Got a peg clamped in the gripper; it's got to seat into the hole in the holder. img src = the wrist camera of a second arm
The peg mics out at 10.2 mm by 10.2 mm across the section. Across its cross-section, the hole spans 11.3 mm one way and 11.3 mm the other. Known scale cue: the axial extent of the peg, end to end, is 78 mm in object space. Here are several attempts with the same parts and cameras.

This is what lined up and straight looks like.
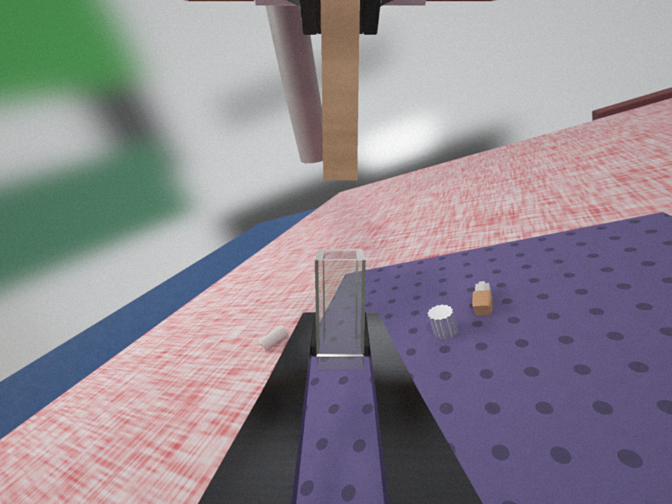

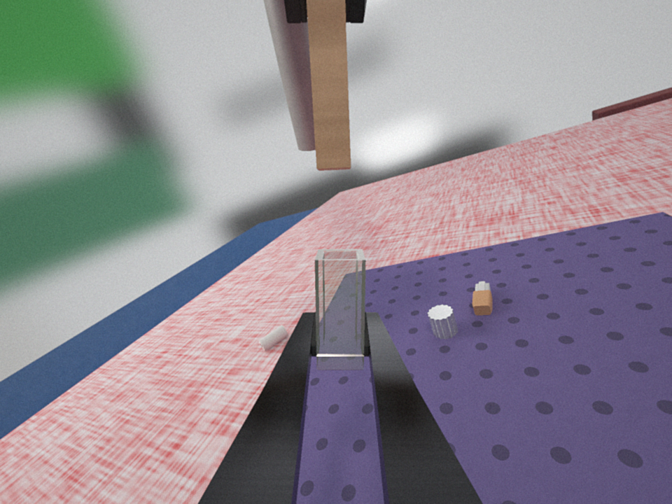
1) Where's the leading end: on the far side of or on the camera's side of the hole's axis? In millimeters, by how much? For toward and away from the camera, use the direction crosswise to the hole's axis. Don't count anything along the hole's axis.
camera's side, 0.1 mm
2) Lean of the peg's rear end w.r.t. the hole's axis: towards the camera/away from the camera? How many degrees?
away, 2°
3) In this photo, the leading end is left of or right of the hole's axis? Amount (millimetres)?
left, 1.9 mm
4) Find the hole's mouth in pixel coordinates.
[340, 254]

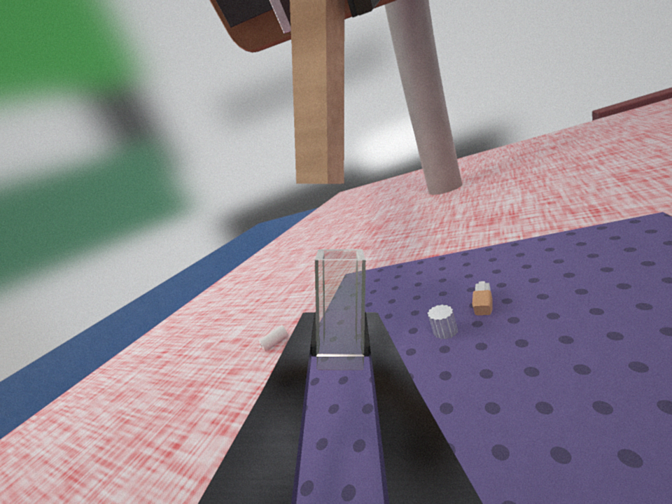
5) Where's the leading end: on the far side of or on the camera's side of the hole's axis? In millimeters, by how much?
camera's side, 7.1 mm
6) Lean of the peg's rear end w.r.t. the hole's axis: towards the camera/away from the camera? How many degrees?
0°
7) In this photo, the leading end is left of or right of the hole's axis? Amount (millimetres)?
left, 5.9 mm
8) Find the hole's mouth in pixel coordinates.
[340, 254]

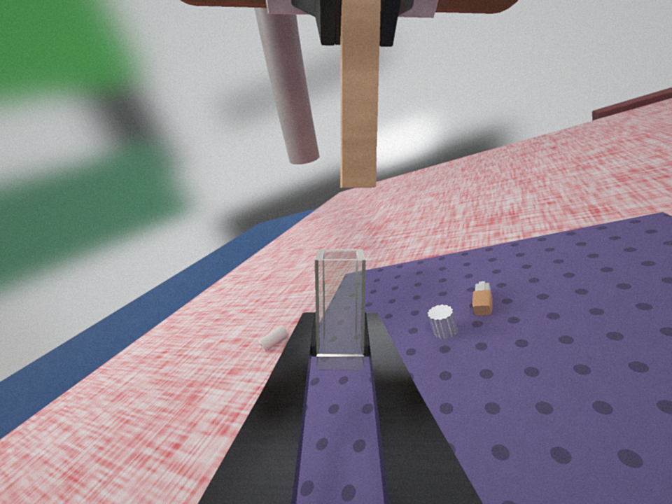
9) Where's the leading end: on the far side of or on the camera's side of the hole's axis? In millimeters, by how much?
far side, 0.5 mm
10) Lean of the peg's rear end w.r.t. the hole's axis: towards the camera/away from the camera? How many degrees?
away, 2°
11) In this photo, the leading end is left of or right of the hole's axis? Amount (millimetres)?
right, 5.5 mm
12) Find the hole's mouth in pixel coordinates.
[340, 254]

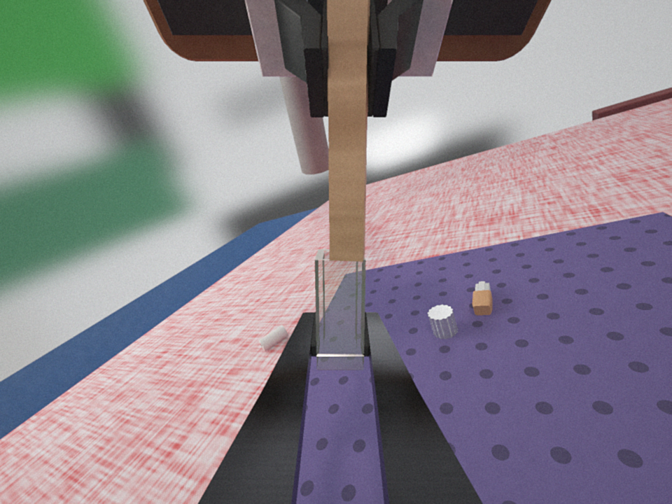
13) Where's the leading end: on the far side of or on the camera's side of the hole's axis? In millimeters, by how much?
camera's side, 4.1 mm
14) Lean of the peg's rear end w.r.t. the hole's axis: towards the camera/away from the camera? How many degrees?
0°
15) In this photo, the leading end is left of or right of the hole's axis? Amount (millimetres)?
right, 2.5 mm
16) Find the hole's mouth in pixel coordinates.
[340, 254]

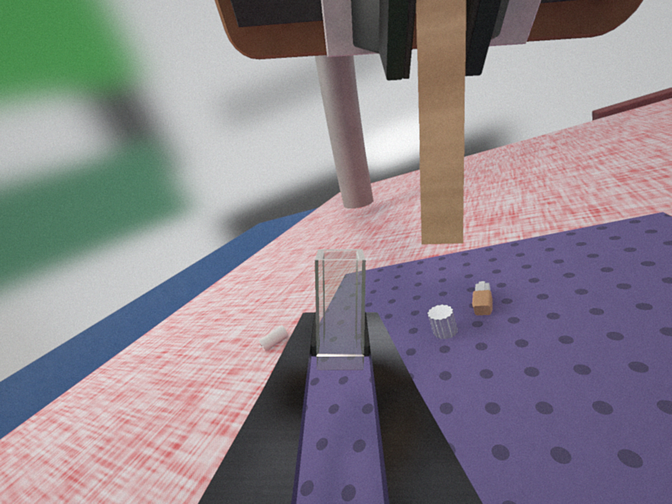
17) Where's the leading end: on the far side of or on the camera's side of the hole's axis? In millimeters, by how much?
camera's side, 12.3 mm
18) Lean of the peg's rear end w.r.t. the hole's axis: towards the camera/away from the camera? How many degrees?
towards, 1°
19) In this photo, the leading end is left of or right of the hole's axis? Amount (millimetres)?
right, 29.8 mm
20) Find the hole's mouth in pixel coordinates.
[340, 254]

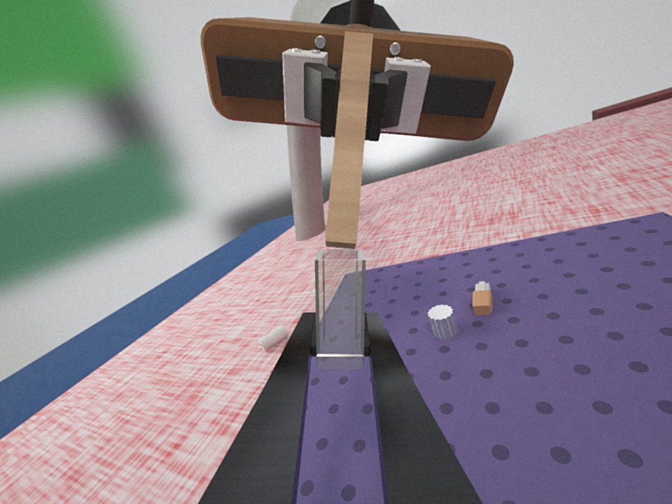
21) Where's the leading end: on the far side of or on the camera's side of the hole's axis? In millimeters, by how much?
far side, 2.8 mm
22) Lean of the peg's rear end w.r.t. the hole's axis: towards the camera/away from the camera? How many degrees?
away, 23°
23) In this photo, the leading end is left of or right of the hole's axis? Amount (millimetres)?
right, 0.1 mm
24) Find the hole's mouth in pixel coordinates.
[340, 254]

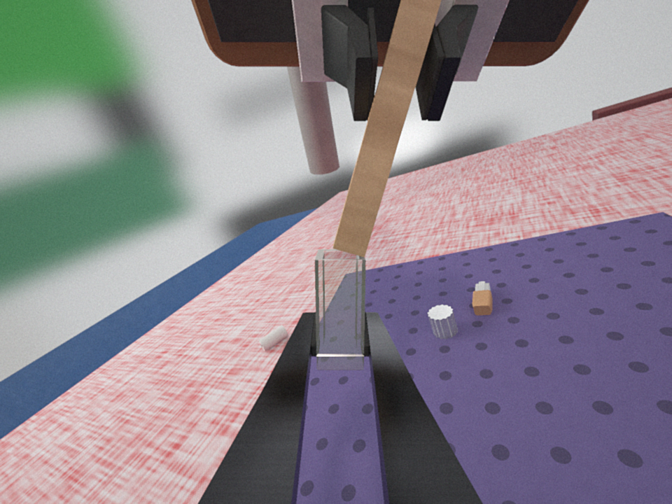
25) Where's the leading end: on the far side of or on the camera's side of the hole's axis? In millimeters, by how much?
camera's side, 1.9 mm
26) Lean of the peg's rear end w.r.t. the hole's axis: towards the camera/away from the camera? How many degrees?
away, 4°
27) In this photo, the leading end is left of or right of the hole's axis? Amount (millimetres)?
right, 2.6 mm
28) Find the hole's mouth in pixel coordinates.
[340, 254]
